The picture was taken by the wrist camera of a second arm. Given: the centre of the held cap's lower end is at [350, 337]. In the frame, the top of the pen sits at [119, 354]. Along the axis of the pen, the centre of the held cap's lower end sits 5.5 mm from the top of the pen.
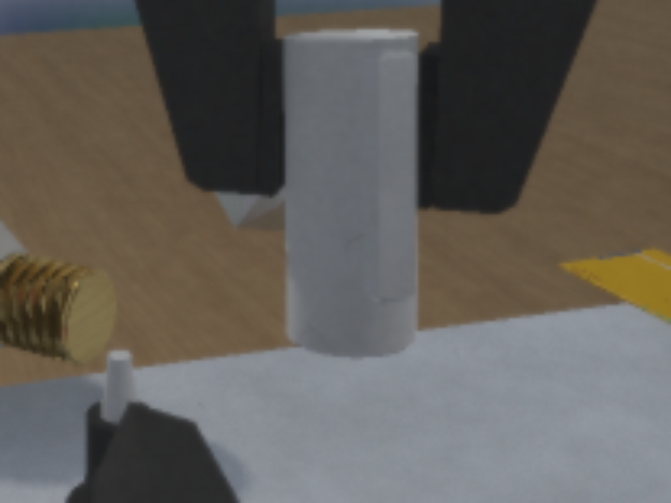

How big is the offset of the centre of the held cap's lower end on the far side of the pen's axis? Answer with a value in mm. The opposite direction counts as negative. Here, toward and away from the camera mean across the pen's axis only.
-5.3
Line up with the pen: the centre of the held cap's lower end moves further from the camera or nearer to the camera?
further
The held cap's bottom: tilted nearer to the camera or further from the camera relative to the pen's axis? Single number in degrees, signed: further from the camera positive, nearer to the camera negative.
-7
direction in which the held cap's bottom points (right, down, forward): [0.05, 0.98, 0.18]
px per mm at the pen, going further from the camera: 4.4
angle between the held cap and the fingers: 3°
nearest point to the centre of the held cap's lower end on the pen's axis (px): [118, 306]
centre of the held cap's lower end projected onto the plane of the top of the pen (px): [347, 389]
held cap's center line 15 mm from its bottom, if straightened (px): [358, 189]
